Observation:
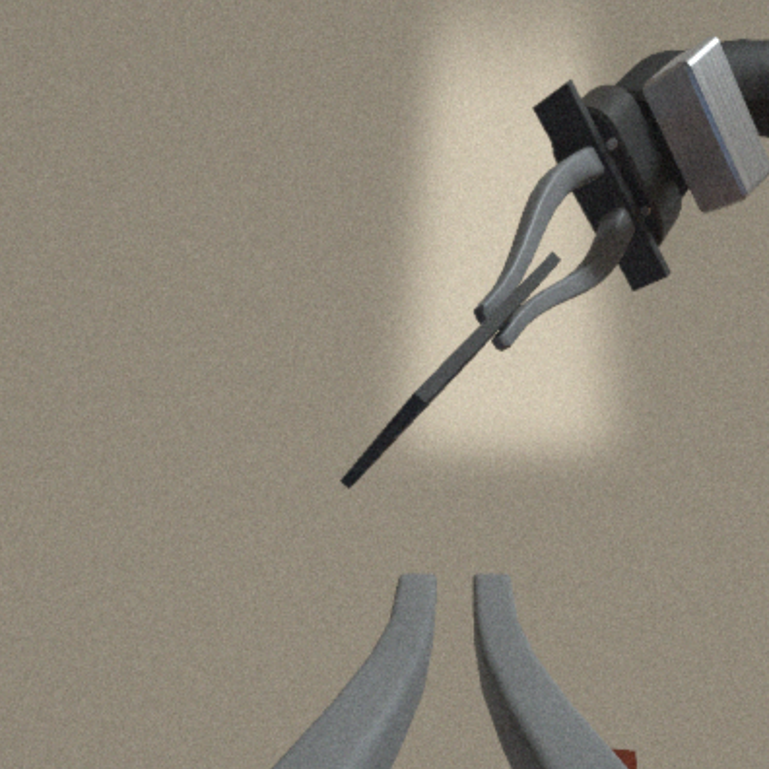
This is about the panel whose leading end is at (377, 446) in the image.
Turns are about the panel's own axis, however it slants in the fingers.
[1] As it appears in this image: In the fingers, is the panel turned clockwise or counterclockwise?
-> counterclockwise

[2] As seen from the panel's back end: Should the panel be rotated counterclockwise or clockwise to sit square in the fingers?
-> counterclockwise

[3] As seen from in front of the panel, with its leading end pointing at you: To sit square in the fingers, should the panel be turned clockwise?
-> yes
